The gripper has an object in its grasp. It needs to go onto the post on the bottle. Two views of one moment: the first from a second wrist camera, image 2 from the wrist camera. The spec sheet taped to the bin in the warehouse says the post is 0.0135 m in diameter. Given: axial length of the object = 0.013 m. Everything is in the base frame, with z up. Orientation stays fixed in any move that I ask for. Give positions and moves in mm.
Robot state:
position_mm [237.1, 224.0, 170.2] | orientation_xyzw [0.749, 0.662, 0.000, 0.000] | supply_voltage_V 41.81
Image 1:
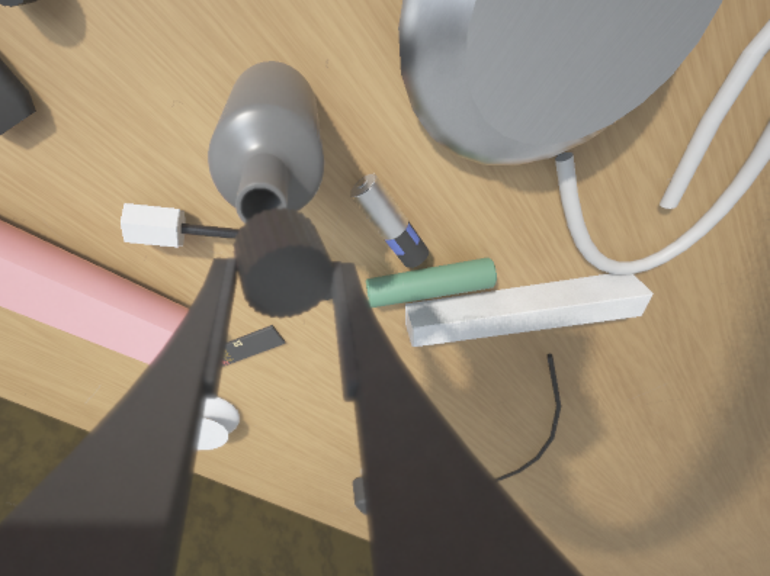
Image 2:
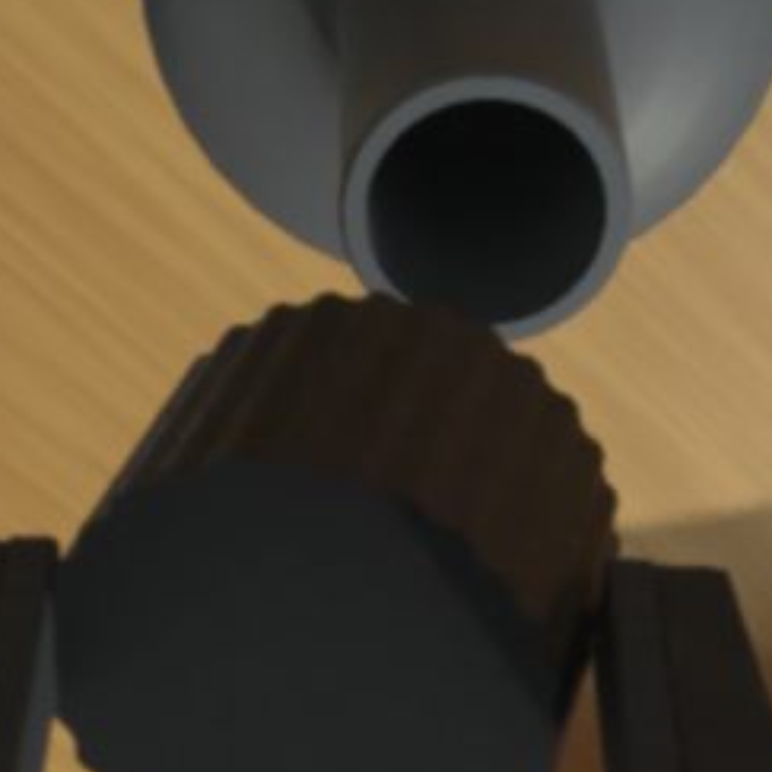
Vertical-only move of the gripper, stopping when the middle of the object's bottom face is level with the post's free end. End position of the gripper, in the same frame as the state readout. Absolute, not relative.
[237.1, 224.0, 148.7]
